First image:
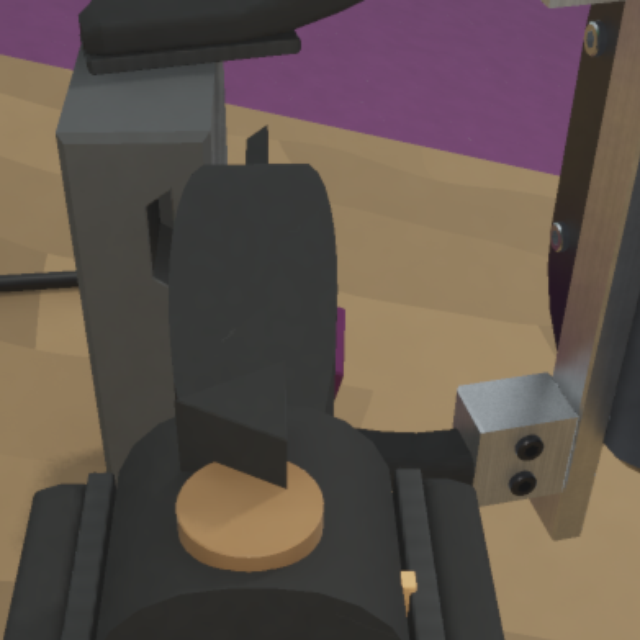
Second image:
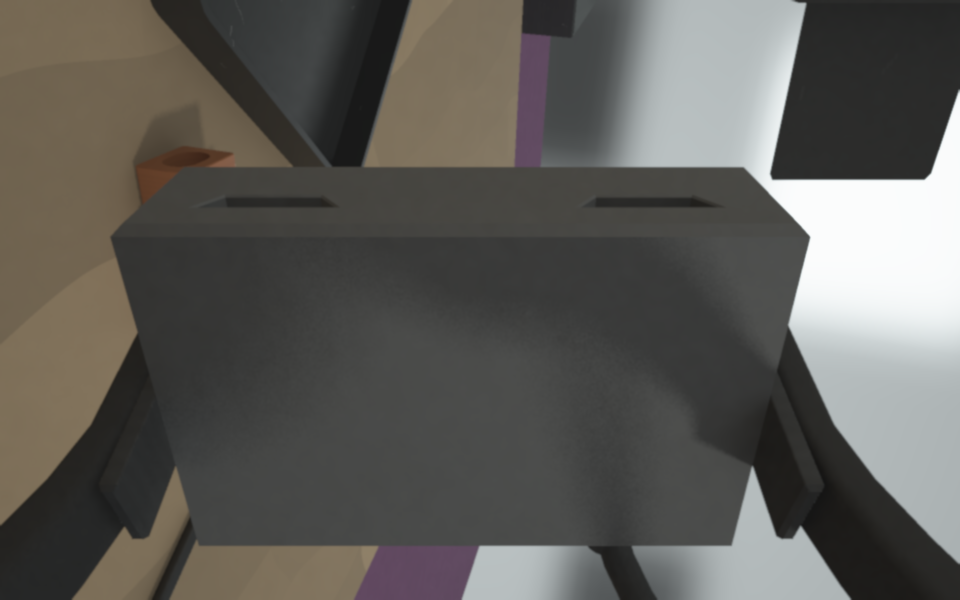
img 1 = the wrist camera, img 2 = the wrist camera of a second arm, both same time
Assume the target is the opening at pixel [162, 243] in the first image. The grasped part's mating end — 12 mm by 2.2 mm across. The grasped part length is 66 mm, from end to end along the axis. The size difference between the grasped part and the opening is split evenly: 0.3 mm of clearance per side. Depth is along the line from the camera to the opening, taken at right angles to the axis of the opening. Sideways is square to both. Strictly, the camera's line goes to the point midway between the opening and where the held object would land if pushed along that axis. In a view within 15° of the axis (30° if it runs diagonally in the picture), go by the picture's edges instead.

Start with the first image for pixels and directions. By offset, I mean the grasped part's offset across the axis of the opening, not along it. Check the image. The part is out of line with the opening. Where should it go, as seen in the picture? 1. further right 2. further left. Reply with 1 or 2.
2

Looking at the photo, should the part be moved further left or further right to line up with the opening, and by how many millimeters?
Further left, 10 mm

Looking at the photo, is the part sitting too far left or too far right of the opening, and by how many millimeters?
Too far right, 10 mm

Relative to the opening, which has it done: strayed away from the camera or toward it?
toward
